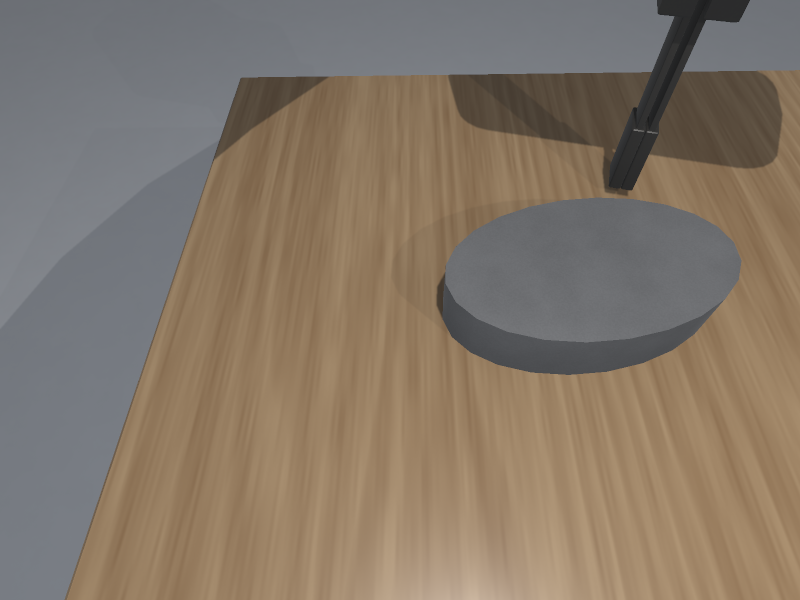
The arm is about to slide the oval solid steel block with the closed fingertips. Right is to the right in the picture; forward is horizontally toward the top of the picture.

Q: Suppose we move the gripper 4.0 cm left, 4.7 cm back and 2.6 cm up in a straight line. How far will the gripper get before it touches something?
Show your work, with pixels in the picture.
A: Path of the gripper's tip: [620, 177] to [578, 204]
Height above the table: 0.6 cm to 3.3 cm
After 4.2 cm, a finger hits the oval solid steel block at [610, 198].
Answer: About 4.2 cm
